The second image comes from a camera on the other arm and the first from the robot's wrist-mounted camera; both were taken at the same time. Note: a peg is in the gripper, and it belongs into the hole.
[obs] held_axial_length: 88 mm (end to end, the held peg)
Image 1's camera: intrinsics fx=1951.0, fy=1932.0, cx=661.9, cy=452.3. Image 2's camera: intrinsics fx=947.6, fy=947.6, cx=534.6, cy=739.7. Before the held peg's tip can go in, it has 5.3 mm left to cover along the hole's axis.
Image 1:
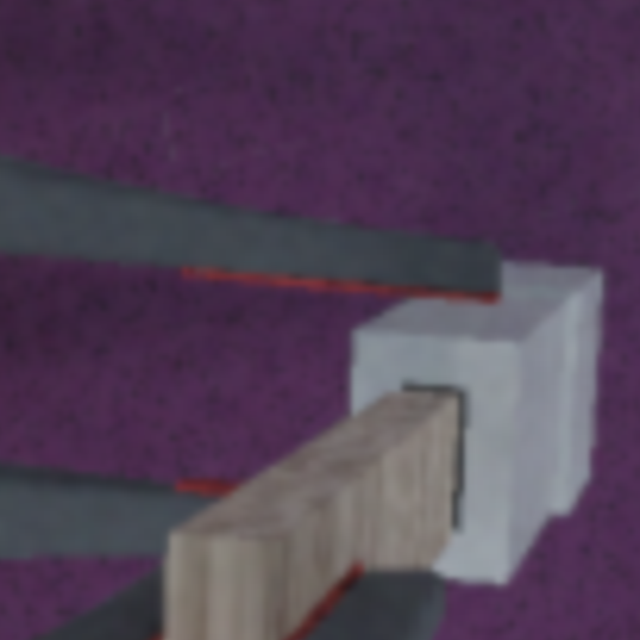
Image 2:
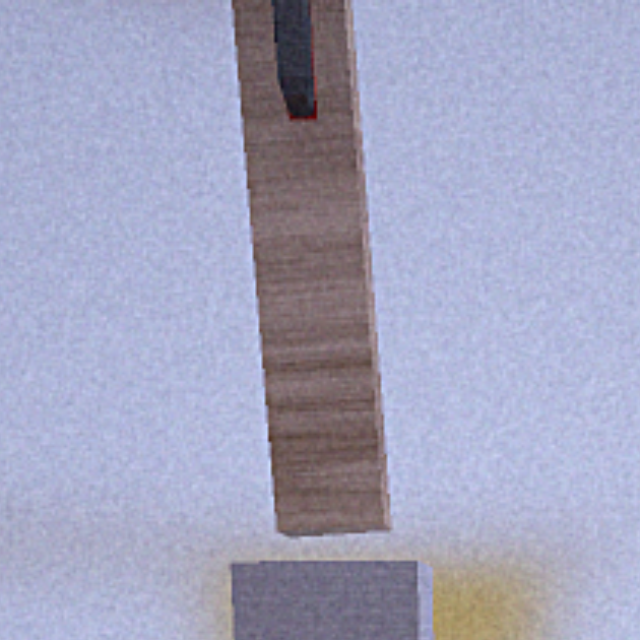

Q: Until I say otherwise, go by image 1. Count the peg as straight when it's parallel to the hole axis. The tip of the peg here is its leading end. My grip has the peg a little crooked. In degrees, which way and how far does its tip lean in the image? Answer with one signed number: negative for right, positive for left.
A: 3°
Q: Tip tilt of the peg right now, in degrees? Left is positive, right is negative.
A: +3°
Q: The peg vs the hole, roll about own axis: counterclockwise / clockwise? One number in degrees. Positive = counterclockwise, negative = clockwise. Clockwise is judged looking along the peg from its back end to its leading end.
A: 0
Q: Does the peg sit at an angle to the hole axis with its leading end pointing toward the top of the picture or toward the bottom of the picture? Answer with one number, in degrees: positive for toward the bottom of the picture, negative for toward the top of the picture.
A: 3
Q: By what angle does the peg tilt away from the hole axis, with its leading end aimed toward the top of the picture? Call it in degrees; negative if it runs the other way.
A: -3
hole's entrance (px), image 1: [430, 458]
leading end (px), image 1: [421, 466]
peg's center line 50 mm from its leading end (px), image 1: [331, 552]
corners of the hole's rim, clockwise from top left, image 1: [400, 382], [468, 387], [460, 533], [394, 527]
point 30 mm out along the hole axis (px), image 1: [370, 517]
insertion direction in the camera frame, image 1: [0.09, -0.20, 0.98]
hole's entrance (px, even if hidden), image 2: [337, 564]
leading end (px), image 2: [335, 531]
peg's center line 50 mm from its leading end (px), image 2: [309, 207]
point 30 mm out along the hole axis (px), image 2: [331, 370]
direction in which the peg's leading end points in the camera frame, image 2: [0.07, 1.00, 0.07]
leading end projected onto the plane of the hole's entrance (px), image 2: [336, 564]
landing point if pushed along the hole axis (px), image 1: [430, 457]
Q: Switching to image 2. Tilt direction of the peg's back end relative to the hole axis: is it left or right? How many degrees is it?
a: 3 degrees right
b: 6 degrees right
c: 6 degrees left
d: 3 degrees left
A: d
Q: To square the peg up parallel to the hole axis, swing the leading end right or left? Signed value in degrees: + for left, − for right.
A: 3
